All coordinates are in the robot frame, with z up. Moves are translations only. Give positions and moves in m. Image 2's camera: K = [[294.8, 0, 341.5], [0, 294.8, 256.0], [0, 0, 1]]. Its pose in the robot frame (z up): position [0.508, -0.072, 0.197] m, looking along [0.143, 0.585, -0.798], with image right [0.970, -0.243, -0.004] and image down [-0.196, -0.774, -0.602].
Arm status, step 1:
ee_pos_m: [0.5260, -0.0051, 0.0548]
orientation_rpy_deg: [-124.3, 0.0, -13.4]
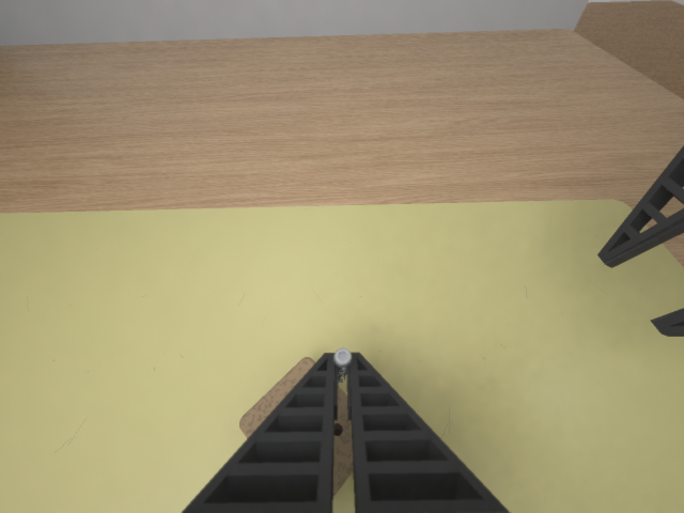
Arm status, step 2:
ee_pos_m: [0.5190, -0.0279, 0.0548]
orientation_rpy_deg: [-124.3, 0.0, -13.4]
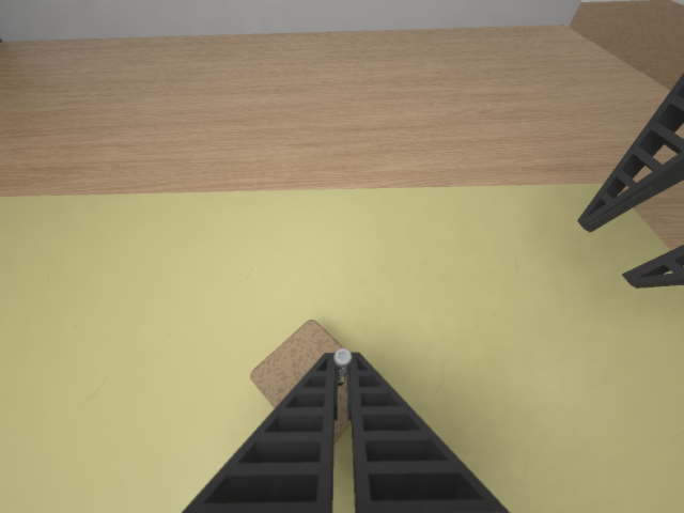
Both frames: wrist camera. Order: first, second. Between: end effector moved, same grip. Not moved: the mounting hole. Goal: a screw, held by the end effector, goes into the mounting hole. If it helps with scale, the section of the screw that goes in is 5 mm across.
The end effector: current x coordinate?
0.5190 m
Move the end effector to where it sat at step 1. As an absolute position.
[0.5260, -0.0051, 0.0548]
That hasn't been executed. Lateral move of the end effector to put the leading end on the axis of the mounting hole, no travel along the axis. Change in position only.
[-0.0005, 0.0010, 0.0000]
